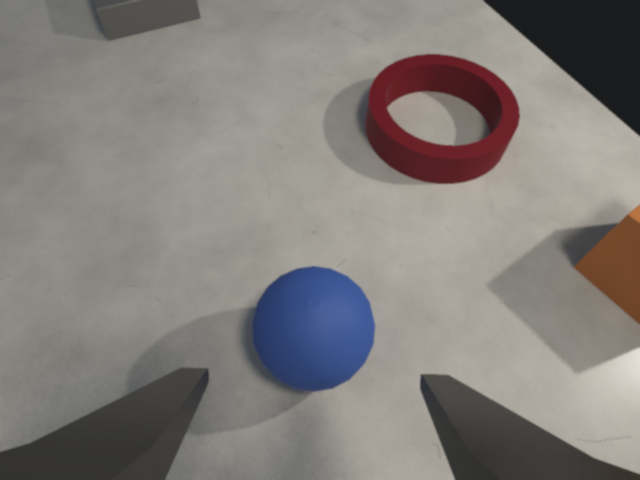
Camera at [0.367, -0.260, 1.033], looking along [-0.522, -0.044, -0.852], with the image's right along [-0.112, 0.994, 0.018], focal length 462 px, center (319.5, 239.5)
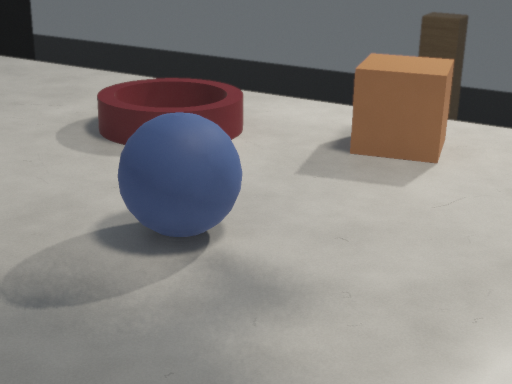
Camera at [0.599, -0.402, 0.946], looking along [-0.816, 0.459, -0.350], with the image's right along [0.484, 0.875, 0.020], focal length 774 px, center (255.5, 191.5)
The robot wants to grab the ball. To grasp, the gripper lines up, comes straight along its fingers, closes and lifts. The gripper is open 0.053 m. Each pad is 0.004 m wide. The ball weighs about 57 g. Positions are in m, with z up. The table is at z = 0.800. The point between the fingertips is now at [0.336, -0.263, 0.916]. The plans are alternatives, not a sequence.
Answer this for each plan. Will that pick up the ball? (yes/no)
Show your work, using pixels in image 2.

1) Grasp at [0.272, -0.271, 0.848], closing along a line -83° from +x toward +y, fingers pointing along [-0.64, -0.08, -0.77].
Open fingertips: [107, 132] and [207, 116]
Their height above the table: 0.048 m
Way in: clear.
The fingers overlap it by 0.011 m from their tips.
They meet a corner or a slope.
That's too steep for friction to hold.
Answer: no

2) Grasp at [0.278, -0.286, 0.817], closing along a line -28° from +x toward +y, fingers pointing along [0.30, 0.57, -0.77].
Open fingertips: [141, 177] and [127, 217]
Their height above the table: 0.017 m
Way in: clear.
The fingers overlap it by 0.014 m from their tips.
They meet a corner or a slope.
That's too steep for friction to hold.
Answer: no
